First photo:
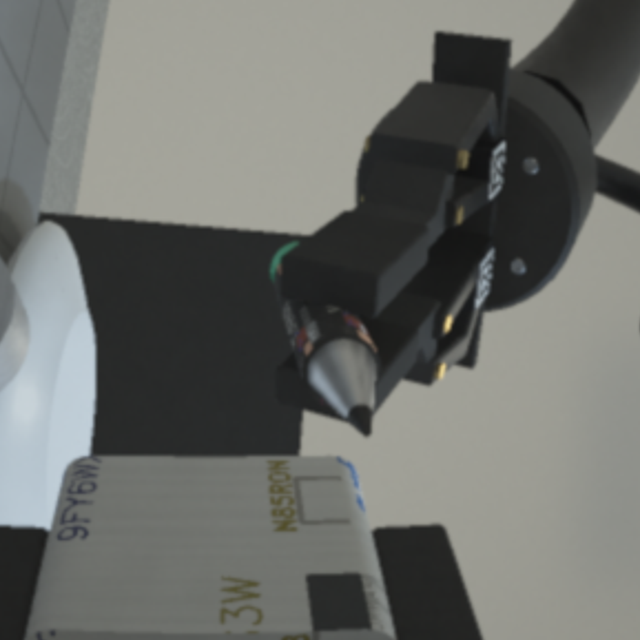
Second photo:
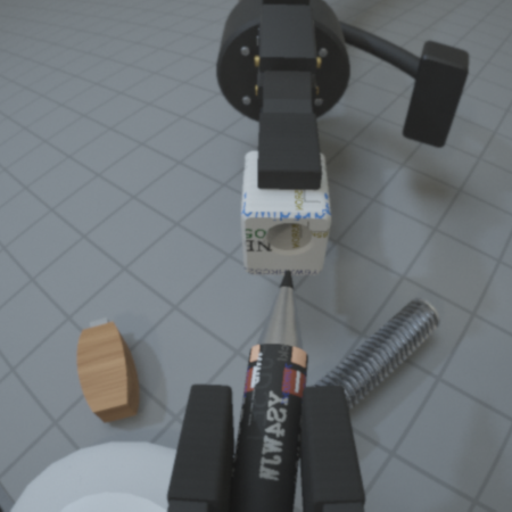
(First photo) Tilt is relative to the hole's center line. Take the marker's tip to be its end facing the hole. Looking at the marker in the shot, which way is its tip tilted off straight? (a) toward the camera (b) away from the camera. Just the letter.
a
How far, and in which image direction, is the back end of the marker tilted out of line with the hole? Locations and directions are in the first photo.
3° to the left
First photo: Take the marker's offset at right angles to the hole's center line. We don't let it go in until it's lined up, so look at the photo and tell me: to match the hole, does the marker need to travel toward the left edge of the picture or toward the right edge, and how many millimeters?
Toward the left edge, 20 mm
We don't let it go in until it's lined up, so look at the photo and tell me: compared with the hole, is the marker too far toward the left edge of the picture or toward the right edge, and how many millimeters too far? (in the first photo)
Toward the right edge, 20 mm
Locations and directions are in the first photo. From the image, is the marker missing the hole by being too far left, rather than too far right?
No
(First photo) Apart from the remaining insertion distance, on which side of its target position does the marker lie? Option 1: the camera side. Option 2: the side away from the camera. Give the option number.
2
